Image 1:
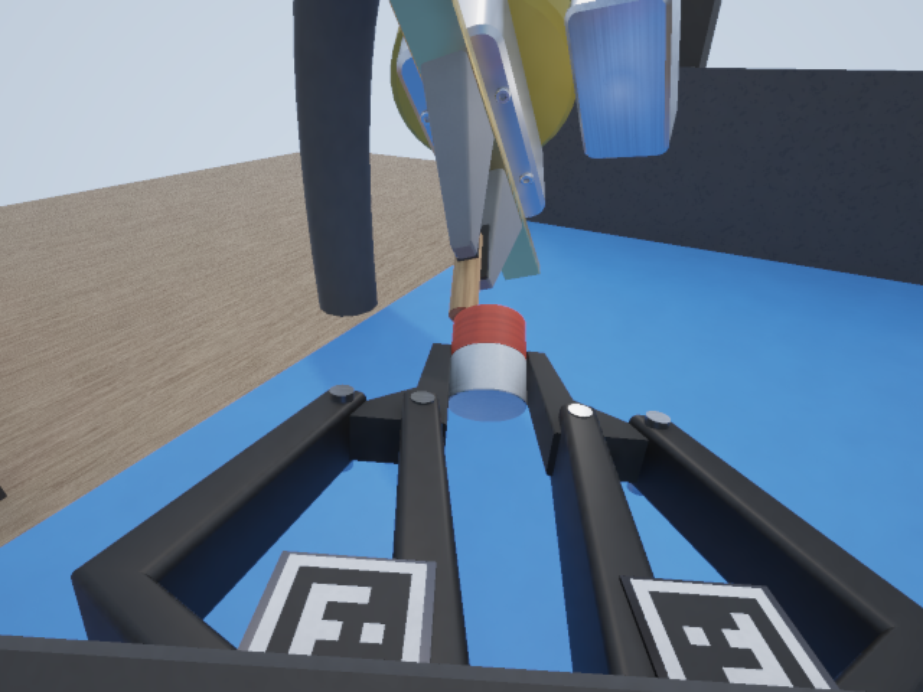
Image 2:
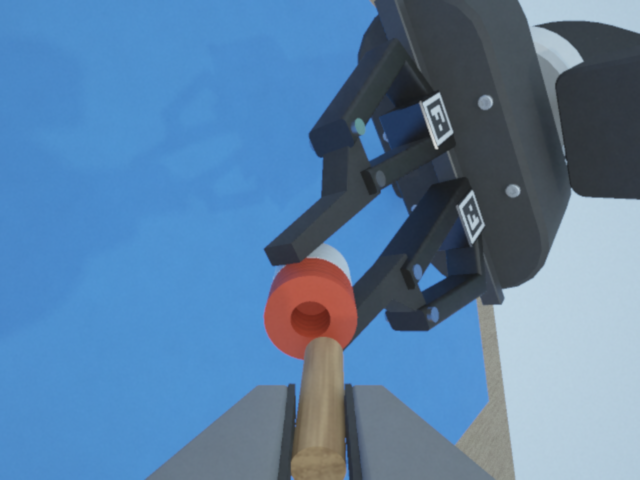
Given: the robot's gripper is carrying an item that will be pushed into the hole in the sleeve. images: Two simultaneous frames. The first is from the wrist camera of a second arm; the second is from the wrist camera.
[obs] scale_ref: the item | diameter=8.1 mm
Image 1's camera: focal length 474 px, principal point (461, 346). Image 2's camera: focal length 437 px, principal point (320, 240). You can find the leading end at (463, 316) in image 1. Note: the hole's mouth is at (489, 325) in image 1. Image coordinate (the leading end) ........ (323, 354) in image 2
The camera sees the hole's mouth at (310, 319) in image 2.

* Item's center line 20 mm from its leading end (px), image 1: (467, 262)
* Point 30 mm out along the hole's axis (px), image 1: (492, 244)
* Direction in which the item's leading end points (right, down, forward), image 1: [-0.07, 0.83, -0.55]
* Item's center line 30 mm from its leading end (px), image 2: (318, 465)
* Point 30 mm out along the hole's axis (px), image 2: (306, 415)
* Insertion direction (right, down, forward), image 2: [0.00, -0.29, 0.96]
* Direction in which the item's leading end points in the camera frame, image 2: [0.04, -0.29, 0.96]
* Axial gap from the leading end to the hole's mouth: 2.4 mm
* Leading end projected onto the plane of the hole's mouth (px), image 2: (323, 348)
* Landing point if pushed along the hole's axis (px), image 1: (462, 323)
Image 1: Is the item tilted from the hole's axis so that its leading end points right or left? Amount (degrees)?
Left, 1°
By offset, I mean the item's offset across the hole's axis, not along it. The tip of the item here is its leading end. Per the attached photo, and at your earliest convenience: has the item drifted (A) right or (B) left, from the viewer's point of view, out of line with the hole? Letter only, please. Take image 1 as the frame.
B
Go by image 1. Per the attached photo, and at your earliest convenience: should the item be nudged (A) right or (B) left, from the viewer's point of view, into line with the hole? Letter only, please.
A
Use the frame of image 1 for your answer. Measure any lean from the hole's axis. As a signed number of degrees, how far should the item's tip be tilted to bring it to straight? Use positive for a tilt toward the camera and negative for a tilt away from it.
-2°
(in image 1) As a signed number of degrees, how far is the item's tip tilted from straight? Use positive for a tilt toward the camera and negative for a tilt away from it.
+2°
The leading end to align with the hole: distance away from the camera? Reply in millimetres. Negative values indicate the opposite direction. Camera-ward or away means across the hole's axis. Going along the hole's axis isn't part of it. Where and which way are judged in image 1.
0.4
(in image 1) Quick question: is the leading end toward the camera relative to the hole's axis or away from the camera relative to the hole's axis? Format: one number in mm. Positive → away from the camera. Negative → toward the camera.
-0.4
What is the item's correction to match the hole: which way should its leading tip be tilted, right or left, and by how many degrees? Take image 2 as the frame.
Left, 2 degrees
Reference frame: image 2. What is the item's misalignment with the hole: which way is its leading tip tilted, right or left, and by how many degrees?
Right, 2 degrees
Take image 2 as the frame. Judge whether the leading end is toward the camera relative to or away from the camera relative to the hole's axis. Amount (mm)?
Away, 6.8 mm
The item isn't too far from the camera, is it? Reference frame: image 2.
Yes, it is.
